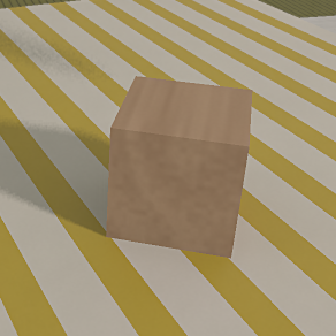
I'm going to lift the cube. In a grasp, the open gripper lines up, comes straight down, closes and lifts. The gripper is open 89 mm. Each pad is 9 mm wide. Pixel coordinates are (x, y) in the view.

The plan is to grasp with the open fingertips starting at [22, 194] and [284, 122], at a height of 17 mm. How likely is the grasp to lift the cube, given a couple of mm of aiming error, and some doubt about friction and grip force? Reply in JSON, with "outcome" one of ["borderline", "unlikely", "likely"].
{"outcome": "borderline"}
